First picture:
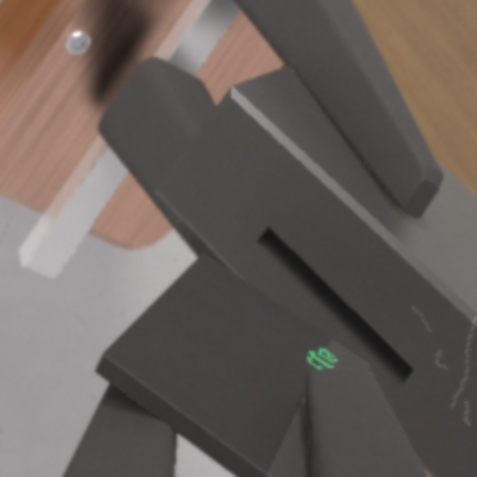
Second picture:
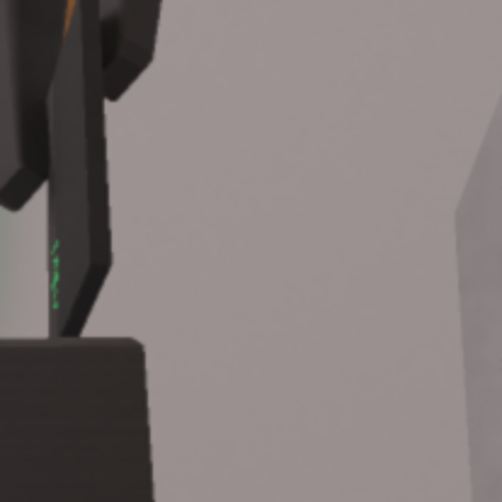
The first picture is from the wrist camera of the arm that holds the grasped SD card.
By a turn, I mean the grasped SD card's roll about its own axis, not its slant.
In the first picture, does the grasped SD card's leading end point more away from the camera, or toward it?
away

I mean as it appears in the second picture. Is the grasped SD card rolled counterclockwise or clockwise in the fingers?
counterclockwise
